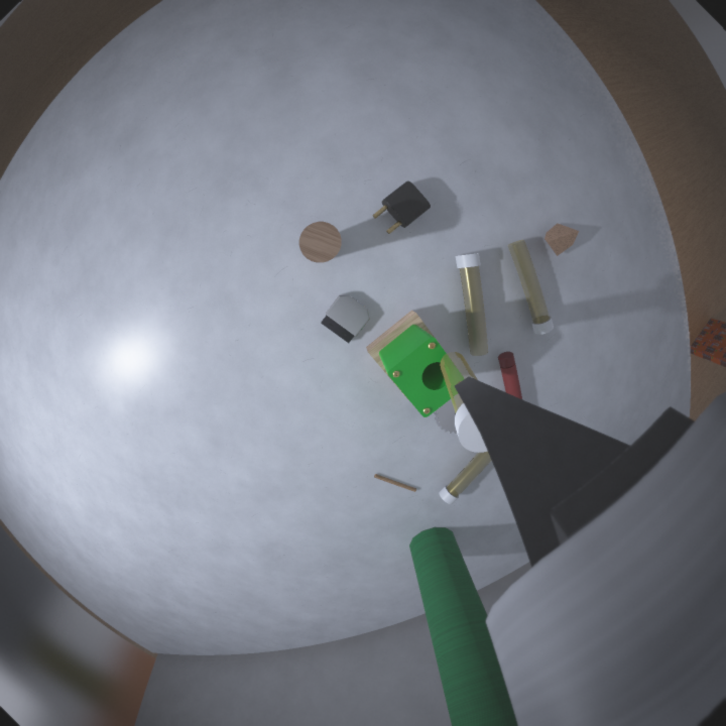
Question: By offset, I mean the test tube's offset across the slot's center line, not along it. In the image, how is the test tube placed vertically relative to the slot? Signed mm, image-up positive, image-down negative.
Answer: +12 mm
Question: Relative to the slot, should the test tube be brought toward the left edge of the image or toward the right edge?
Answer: It should be brought toward the left edge.
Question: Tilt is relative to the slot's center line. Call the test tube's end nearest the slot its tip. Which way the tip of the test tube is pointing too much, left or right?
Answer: It points too much to the right.
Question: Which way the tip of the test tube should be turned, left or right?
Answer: It should be turned to the left.
